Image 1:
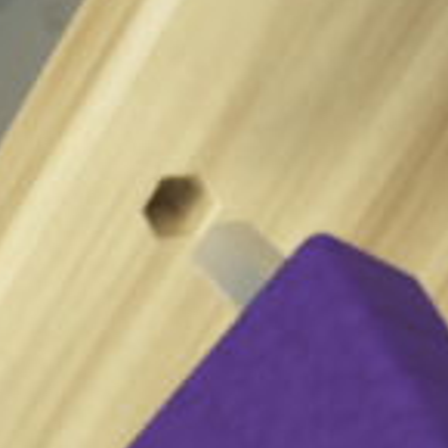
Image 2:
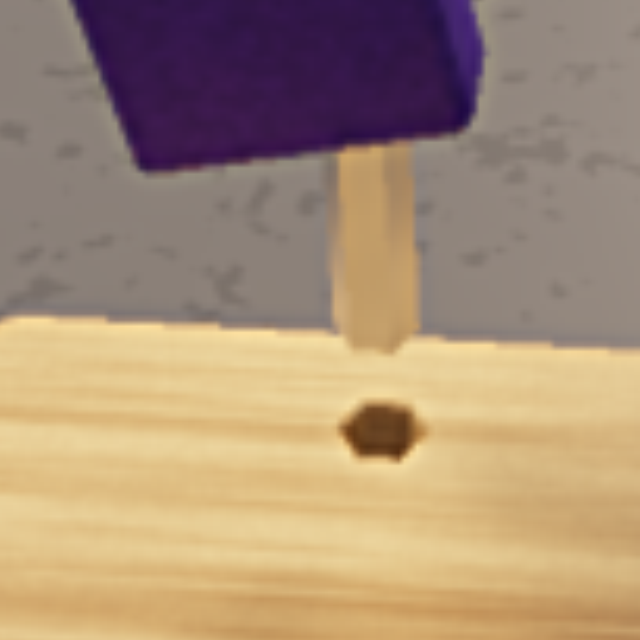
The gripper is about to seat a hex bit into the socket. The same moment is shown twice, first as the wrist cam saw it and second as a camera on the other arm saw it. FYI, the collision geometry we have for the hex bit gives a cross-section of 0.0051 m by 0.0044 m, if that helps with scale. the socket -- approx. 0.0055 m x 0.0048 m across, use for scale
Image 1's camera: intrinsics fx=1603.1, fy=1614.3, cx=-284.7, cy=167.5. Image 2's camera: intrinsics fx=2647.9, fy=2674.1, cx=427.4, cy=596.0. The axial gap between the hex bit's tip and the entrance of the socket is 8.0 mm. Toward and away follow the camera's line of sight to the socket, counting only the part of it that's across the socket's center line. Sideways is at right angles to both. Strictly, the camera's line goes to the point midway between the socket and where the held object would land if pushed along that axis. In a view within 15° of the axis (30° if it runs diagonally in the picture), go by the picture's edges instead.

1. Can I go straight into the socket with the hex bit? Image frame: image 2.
Yes. It's lined up and straight, so push it straight in.

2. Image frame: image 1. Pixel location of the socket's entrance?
[180, 207]

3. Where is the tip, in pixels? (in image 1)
[224, 250]

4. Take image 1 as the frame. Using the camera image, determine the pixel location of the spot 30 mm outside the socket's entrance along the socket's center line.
[383, 401]

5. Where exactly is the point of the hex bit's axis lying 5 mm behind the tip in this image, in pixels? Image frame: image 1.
[254, 279]

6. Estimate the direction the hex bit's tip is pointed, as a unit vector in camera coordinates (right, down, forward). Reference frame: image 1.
[-0.09, -0.33, 0.94]

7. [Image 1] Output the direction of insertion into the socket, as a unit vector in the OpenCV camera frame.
[-0.10, -0.33, 0.94]

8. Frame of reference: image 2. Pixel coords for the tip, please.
[377, 331]

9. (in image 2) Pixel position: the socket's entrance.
[383, 429]

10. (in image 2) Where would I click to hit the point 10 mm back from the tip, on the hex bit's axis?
[369, 198]

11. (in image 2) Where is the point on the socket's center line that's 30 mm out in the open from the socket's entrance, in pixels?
[361, 22]

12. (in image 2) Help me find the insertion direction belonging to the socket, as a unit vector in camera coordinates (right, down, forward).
[0.03, 0.68, 0.73]

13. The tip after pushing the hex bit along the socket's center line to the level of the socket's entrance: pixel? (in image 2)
[382, 429]

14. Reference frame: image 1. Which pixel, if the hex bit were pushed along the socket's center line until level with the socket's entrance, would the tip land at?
[180, 208]
